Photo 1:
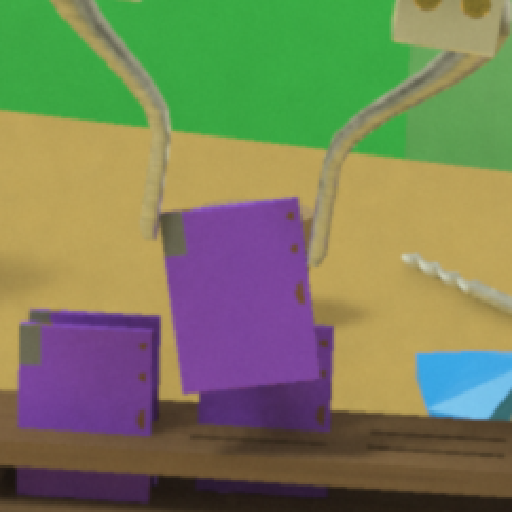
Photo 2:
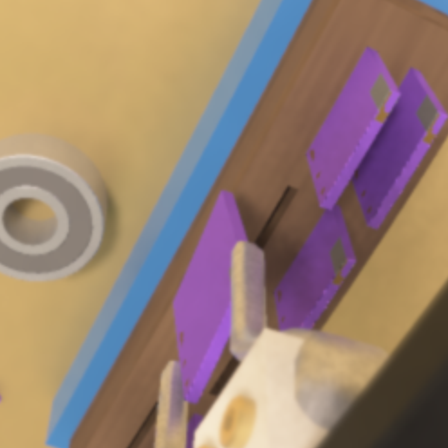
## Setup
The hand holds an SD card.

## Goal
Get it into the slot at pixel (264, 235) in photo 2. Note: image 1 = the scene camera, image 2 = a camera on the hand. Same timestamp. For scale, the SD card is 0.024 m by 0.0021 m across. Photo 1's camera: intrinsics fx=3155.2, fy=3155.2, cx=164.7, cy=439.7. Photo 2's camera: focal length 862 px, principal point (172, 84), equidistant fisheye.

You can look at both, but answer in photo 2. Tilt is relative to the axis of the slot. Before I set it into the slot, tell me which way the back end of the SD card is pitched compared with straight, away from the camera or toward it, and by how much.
Toward the camera by 8°
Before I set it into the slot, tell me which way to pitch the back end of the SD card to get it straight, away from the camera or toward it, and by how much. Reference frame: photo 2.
Away from the camera by 8°
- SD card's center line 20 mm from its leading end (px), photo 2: (212, 302)
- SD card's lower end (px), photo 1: (251, 385)
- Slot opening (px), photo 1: (258, 440)
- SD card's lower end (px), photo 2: (202, 249)
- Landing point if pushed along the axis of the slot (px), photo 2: (200, 208)
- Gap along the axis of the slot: 14.1 mm
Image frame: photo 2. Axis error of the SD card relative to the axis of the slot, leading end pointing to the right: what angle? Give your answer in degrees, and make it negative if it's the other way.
-5
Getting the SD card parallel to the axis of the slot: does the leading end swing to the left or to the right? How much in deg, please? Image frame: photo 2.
5° right
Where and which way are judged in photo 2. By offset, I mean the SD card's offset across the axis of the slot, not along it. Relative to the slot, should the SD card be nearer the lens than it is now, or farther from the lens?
Farther
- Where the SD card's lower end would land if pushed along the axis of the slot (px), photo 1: (248, 463)
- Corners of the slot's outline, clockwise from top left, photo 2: (287, 185), (298, 189), (242, 282), (232, 278)
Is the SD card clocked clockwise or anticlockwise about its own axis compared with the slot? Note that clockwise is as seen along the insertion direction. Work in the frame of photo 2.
Anticlockwise
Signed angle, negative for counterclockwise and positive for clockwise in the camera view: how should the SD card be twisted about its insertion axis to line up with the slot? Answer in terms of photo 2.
3°
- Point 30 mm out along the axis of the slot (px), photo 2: (278, 330)
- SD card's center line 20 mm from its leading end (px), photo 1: (237, 273)
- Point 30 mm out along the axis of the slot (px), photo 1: (264, 277)
